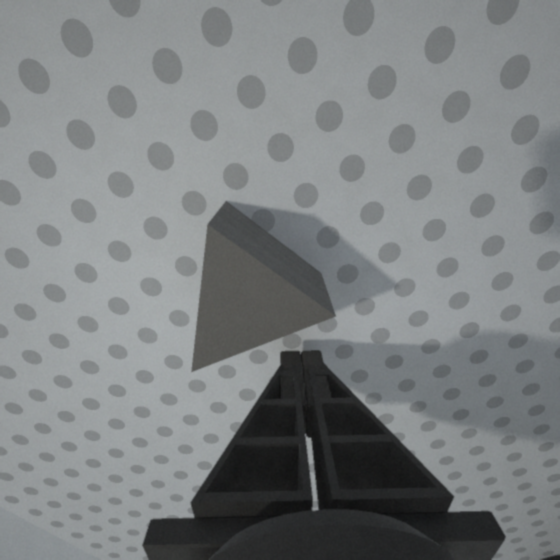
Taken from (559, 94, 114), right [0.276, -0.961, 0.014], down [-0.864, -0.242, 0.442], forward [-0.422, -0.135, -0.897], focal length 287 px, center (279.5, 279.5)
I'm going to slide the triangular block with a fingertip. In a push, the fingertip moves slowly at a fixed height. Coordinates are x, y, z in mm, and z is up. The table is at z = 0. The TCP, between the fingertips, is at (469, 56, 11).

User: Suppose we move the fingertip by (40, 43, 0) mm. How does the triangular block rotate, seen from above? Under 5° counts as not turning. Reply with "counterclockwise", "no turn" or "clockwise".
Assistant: clockwise

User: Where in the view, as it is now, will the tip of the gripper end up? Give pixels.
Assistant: (227, 269)

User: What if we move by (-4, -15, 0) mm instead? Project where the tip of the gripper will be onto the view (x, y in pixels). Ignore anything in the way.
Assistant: (327, 378)
